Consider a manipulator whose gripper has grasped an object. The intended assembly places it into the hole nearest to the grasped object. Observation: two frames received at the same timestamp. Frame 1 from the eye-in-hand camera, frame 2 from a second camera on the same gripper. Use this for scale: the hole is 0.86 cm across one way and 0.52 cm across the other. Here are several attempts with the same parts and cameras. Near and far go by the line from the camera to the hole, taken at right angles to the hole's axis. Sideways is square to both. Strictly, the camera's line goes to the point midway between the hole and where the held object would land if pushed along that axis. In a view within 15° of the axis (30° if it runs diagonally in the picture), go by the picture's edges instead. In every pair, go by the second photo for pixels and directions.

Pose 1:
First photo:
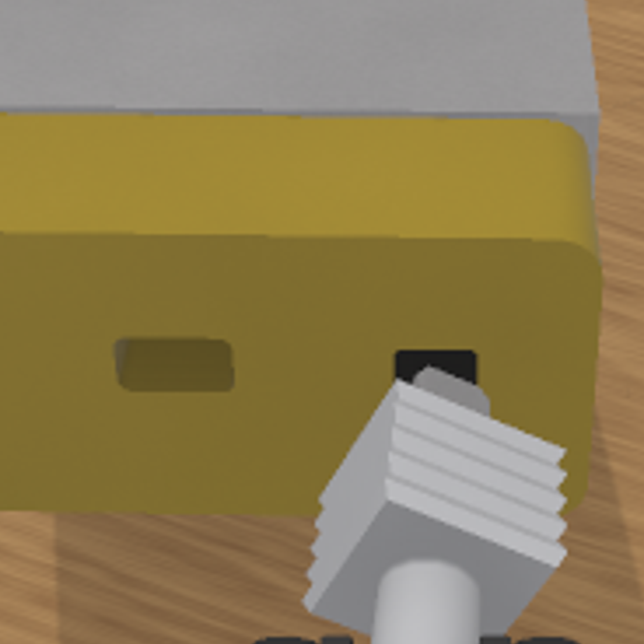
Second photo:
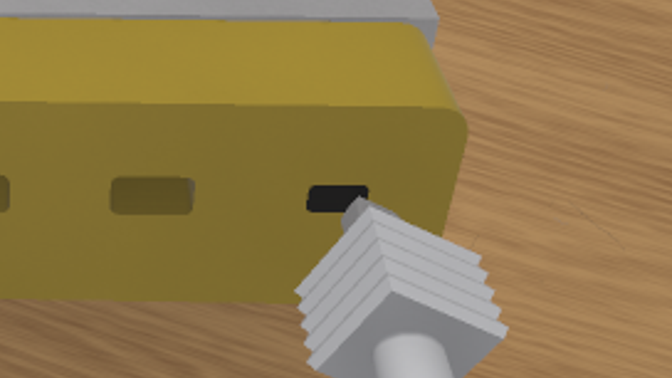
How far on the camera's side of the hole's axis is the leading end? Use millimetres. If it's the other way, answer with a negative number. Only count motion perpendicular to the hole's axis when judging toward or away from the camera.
6.1

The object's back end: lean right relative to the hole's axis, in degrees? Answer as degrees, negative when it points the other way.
-2
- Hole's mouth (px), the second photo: [337, 198]

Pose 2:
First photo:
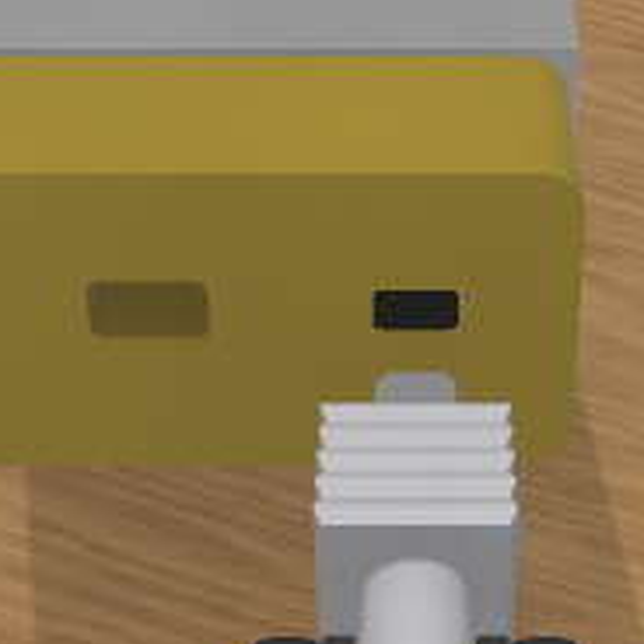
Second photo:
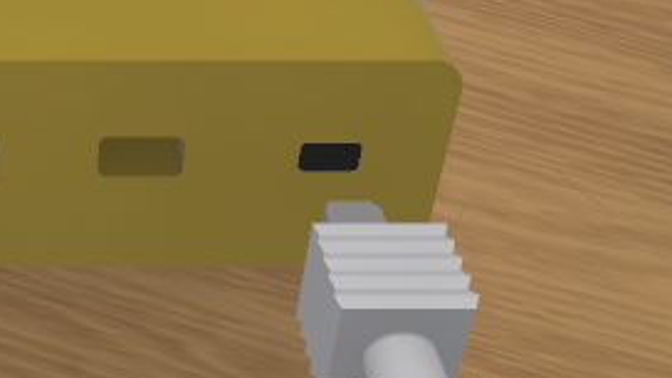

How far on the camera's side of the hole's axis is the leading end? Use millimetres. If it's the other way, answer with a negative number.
0.0

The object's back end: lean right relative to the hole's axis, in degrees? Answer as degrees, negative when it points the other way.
0
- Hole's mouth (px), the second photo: [329, 157]

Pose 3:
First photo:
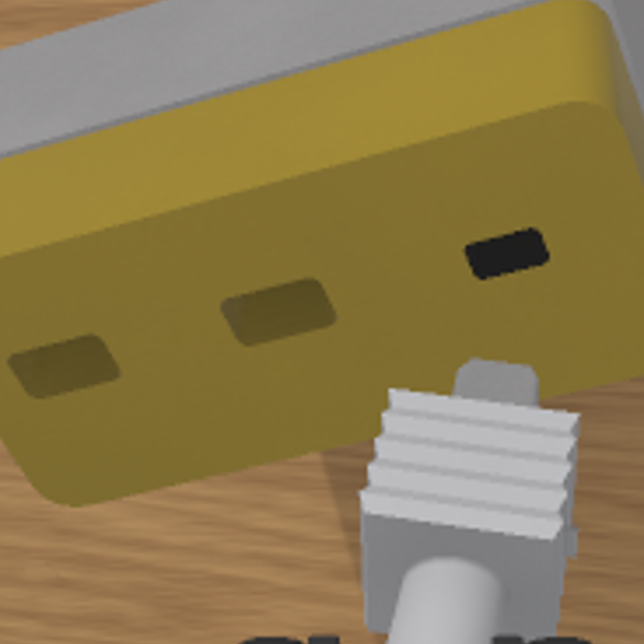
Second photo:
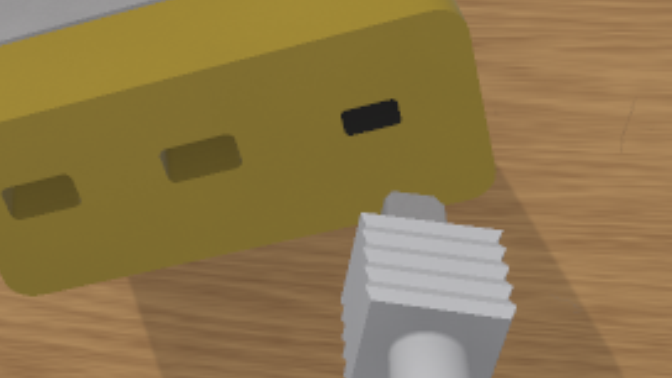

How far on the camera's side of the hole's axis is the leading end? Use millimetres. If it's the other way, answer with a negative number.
5.6

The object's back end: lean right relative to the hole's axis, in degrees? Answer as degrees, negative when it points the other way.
-9
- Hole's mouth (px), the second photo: [371, 117]
